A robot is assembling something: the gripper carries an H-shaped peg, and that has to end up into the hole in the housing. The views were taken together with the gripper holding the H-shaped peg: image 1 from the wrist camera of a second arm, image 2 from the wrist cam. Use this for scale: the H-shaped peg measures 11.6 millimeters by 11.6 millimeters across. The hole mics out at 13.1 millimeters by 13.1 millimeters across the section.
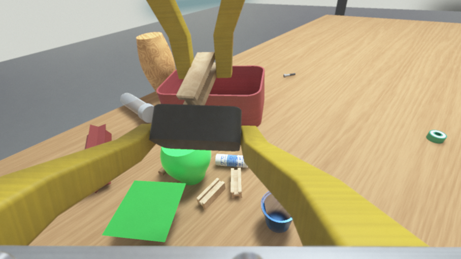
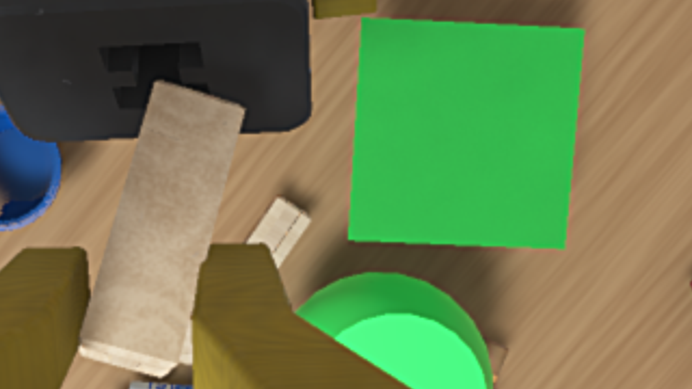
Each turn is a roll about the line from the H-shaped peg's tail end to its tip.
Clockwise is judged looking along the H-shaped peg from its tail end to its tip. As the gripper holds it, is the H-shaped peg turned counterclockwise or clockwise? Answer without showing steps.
clockwise
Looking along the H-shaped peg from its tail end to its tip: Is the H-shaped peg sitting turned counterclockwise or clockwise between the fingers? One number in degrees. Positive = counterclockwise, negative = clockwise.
-12
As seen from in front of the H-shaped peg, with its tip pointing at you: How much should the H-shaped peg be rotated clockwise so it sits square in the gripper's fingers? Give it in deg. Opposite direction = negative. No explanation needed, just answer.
12
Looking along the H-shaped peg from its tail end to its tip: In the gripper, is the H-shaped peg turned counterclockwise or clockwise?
clockwise
